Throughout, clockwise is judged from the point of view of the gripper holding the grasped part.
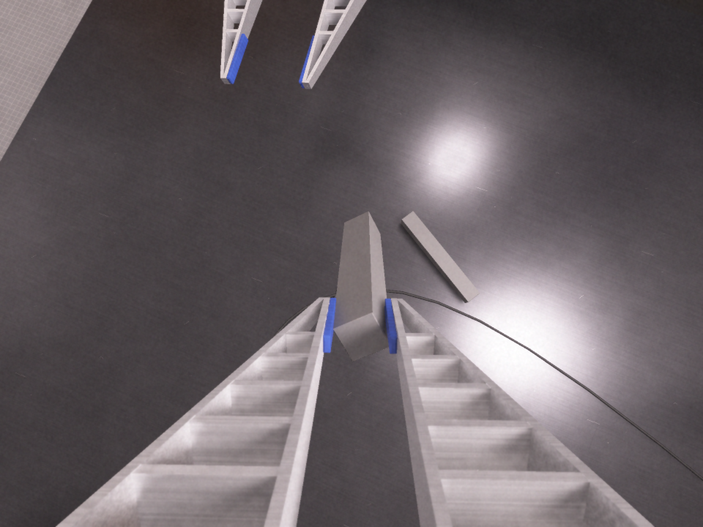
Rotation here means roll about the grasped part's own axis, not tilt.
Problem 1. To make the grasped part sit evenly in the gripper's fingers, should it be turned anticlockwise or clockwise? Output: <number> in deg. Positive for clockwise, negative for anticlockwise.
+27
